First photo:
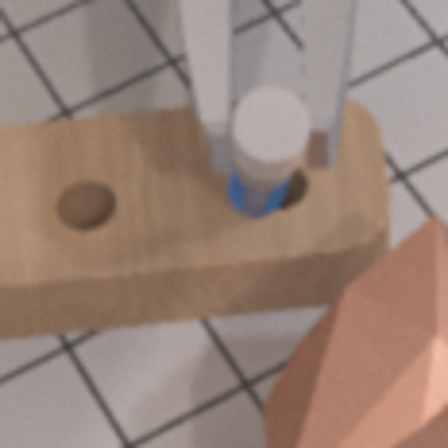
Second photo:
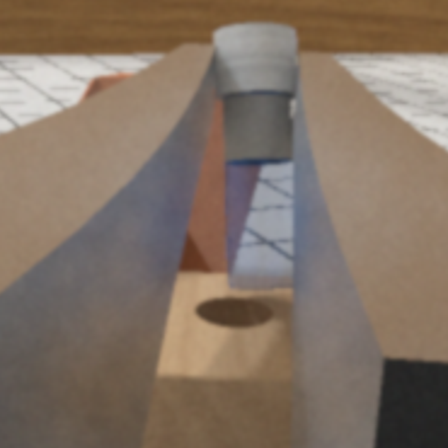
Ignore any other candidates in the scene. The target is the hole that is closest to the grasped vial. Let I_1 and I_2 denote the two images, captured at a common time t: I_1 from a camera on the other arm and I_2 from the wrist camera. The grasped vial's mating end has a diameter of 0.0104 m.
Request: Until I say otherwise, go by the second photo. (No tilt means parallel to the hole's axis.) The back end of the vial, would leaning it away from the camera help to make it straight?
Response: No

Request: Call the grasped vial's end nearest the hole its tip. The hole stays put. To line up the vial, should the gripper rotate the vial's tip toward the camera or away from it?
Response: Rotate the tip 20° away from the camera.

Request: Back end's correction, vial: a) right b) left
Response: a

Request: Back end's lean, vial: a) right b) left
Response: b

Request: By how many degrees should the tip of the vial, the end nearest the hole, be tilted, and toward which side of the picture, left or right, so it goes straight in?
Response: 6° to the left

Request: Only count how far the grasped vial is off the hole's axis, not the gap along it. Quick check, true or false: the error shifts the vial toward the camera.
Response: False

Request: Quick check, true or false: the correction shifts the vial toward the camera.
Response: True

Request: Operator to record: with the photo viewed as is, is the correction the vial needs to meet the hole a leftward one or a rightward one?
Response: Leftward

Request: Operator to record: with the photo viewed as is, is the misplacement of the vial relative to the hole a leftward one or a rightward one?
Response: Rightward
